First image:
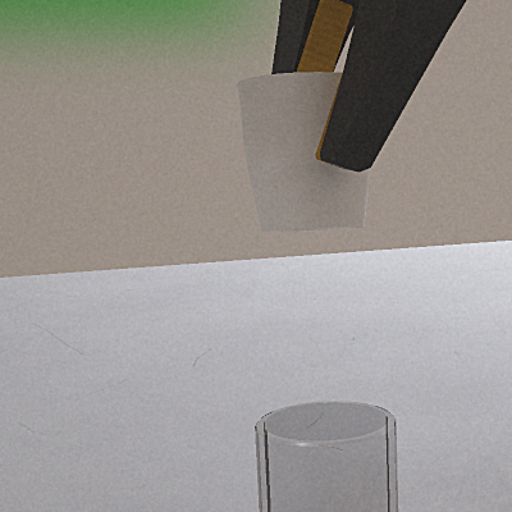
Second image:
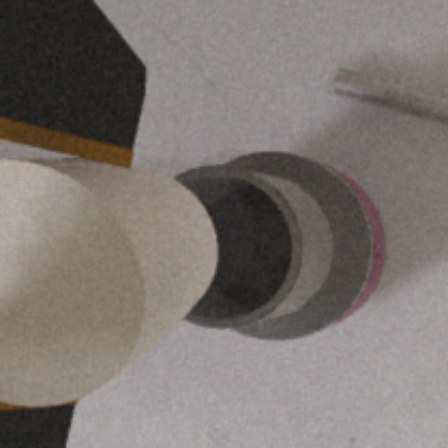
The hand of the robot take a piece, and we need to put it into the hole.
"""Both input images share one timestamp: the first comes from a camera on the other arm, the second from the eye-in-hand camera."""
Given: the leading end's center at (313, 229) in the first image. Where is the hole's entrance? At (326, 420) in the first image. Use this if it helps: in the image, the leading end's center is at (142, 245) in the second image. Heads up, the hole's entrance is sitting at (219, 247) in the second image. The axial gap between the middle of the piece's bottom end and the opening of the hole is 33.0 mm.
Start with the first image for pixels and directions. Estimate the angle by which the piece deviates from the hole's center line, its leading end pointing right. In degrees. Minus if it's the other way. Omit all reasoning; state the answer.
1
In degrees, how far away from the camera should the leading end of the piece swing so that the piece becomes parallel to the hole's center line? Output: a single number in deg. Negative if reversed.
9
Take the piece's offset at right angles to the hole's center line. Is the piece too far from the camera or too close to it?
Too close to the camera, by 1 mm.
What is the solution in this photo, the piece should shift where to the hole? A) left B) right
B
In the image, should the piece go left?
No
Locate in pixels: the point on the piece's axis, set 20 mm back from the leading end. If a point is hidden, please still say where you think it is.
(306, 105)
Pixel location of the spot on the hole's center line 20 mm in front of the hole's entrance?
(321, 305)
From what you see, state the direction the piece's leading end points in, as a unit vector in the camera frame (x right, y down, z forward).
[0.05, 1.00, 0.06]
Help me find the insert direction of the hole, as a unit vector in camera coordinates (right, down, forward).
[0.01, 0.98, 0.21]
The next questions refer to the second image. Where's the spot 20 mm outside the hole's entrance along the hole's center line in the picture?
(171, 248)
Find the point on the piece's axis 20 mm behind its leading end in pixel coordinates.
(43, 278)
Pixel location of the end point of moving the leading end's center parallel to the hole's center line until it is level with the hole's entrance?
(229, 244)
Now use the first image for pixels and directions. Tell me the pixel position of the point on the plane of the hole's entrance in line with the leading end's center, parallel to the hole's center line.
(320, 423)
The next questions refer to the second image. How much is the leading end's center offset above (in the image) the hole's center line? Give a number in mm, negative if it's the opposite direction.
0
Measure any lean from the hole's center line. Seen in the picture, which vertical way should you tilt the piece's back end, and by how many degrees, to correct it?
Up, 8°
